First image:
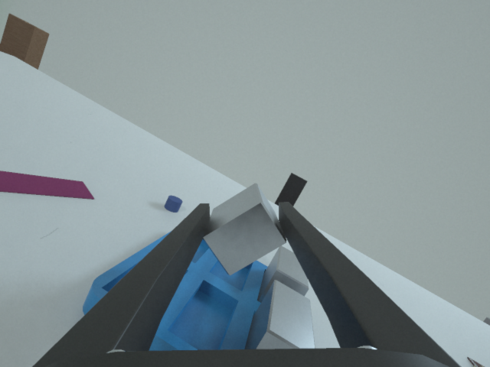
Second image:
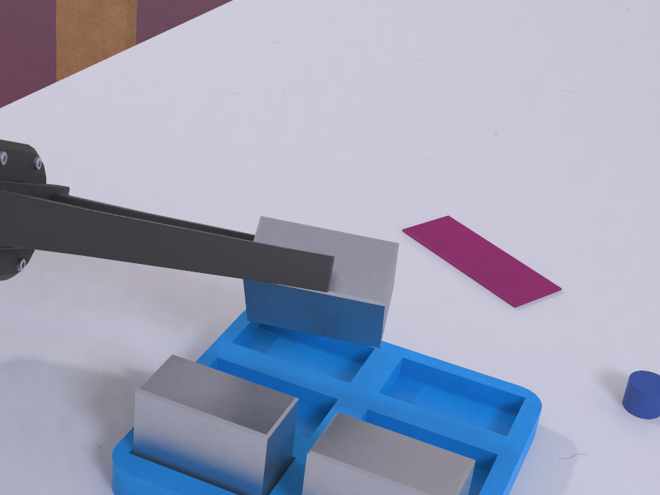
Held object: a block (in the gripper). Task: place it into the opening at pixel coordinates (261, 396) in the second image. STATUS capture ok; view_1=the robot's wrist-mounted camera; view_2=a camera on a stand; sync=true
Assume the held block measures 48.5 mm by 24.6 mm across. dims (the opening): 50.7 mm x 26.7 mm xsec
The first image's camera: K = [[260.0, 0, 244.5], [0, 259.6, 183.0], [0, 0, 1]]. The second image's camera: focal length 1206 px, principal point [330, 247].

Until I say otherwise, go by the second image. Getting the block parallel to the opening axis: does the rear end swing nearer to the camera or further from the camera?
Further

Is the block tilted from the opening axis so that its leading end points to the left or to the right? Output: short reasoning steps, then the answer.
Leading end at [321, 305]
10 mm back along its center line: [321, 292]
If it were straight, that would be at [323, 282]
The difference has a component of 1.7 px to the left
At about 2.8 px/mm, that's 1.7 / 2.8 = 0.6 mm
Its rear end leans asin(0.6 / 10) = 3° that way, so its leading end points to the right
=> Right

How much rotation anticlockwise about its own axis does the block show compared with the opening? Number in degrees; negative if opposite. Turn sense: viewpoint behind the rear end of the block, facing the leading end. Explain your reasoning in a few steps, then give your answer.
Across its leading end, its midline runs from [258, 292] to [384, 318]
Matched to the opening, that would run from [263, 281] to [380, 330]
So it's rolled about 12° anticlockwise
=> 12

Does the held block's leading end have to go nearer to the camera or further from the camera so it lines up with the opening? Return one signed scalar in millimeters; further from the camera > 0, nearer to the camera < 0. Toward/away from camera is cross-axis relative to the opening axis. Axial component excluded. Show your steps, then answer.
The second image: leading end at [321, 305], opening at [261, 396]
The first image: leading end at [219, 238], opening at [208, 313]
Let g be the gap along the axis, d the offset away from the second image's camera, and s the offset to the right in the second image
s ≈ 17.9 mm
In the second image it looks 34.6 mm out along the axis: 0.8 g + 0.61 d - 0.02 s = 34.6
In the first image it looks -15.8 mm across the axis (right is positive): -0.93 d - 0.36 s = -15.8
Solving: g = 36.0 mm, d = 10.1 mm
=> -10.1

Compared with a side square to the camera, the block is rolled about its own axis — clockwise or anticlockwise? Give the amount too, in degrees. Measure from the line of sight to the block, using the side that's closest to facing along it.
Clockwise, 12°

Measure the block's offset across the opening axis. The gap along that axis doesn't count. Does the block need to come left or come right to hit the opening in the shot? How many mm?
Left, 17.9 mm
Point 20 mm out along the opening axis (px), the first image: [224, 284]
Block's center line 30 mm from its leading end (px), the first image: [262, 212]
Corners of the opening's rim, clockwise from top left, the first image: [203, 279], [238, 300], [215, 361], [167, 330]
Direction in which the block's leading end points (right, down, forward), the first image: [-0.85, 0.52, 0.09]
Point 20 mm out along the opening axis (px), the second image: [266, 352]
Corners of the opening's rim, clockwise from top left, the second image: [217, 357], [338, 399], [309, 439], [183, 393]
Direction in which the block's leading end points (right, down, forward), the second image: [-0.01, 0.49, 0.87]
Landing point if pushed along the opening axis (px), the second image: [311, 385]
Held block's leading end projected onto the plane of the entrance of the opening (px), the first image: [193, 286]

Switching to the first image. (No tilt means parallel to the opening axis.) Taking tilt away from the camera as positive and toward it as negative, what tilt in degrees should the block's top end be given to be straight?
-6°

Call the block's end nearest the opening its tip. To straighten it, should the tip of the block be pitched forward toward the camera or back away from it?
The tip should be pitched back away from the camera.
